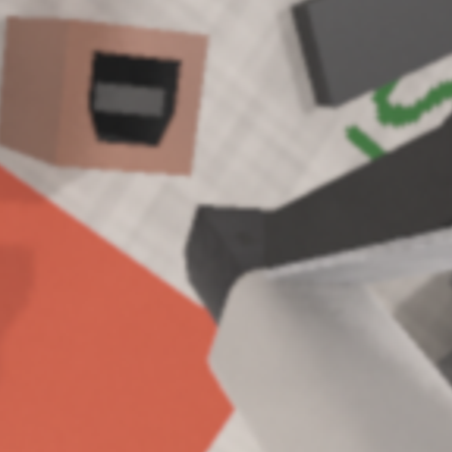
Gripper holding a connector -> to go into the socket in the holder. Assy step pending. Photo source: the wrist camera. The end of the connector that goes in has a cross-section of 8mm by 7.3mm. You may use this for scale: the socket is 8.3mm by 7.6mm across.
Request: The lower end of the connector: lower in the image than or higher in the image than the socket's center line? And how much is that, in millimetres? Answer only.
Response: lower, 9 mm
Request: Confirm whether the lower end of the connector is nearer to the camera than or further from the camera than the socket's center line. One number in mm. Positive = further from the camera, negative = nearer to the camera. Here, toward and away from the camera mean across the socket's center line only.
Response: 9
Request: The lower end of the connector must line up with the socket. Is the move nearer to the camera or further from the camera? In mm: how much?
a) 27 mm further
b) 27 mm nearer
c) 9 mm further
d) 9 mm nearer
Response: d
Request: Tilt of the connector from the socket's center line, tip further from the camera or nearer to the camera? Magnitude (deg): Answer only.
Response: nearer, 4 deg
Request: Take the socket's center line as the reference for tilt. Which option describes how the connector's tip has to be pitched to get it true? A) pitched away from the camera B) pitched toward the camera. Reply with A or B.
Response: A
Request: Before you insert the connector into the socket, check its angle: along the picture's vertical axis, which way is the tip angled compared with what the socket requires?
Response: Up
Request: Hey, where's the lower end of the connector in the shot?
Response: [227, 243]
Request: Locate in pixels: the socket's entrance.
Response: [132, 100]
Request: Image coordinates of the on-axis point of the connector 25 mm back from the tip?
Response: [357, 425]
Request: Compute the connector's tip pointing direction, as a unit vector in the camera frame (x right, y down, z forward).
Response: [-0.27, -0.61, 0.74]
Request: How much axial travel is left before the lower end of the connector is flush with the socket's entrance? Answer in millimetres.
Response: 8 mm
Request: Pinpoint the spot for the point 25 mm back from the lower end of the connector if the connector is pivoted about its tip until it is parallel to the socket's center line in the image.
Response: [391, 308]
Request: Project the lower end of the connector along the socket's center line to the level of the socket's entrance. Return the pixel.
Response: [186, 227]
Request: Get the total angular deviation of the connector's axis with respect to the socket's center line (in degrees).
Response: 20 deg
